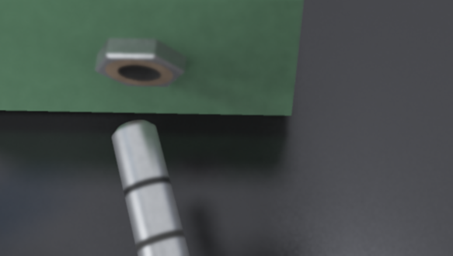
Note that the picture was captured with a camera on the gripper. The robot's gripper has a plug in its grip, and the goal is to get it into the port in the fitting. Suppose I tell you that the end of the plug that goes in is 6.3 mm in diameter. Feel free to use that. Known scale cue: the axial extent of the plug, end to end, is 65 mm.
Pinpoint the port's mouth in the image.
(139, 73)

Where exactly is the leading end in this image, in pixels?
(132, 126)

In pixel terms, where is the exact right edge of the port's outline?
(161, 75)

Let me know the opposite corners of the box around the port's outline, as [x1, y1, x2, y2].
[117, 64, 161, 81]

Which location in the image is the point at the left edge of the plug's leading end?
(117, 129)

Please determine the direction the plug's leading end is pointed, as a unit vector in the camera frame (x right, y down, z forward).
[-0.32, -0.87, 0.39]

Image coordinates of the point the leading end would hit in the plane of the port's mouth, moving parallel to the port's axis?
(139, 73)

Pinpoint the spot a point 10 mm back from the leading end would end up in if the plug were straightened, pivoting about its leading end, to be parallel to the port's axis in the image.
(124, 195)

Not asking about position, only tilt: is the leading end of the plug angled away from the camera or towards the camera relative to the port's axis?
away

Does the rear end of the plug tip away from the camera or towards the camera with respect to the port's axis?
towards

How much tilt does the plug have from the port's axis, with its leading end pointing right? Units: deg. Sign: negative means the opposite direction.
-19

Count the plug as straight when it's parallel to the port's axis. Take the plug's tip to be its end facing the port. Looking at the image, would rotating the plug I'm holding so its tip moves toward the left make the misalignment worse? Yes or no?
Yes
